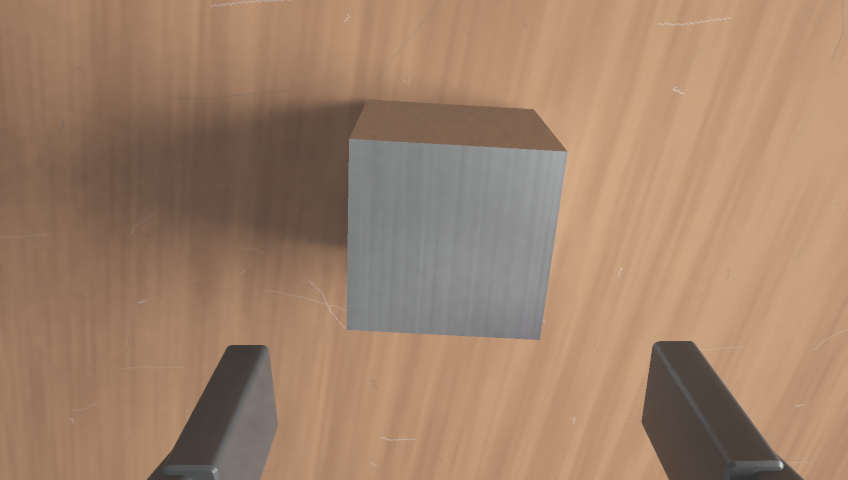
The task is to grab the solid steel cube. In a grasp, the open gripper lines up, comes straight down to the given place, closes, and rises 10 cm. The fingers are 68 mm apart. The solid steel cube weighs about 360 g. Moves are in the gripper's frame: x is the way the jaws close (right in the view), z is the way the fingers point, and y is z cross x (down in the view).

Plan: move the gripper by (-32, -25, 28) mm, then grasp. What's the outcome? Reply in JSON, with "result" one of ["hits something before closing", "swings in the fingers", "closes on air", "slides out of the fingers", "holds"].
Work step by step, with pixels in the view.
Open fingertips: (141, 210) and (465, 206)
Their height above the table: 12 mm
Way in: a finger hits the solid steel cube at (478, 294).
Answer: {"result": "hits something before closing"}
